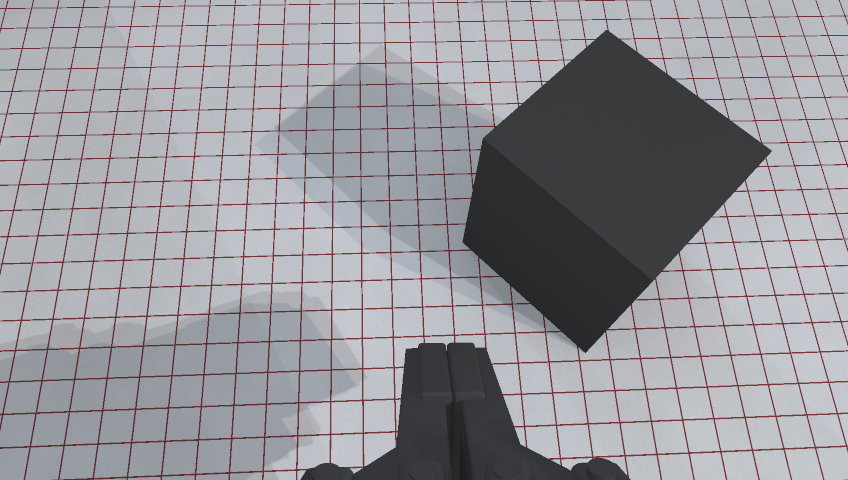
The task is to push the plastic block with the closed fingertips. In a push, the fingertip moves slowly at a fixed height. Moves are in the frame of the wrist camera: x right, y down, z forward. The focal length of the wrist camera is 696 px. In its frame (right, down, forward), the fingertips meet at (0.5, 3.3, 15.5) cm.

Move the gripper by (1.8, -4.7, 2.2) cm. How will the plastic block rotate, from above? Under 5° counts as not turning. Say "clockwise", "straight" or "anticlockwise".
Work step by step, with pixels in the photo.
The push goes from (445, 387) to (514, 183).
In the photo, it goes mostly up.
The center of mass is at (595, 203). Projected to the push's height, it's at (601, 191).
The push's line passes left of the center of mass.
Pushing up, left of the center of mass, turns it clockwise.
Answer: clockwise

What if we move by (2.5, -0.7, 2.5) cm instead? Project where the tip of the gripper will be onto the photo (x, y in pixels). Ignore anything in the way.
(537, 340)
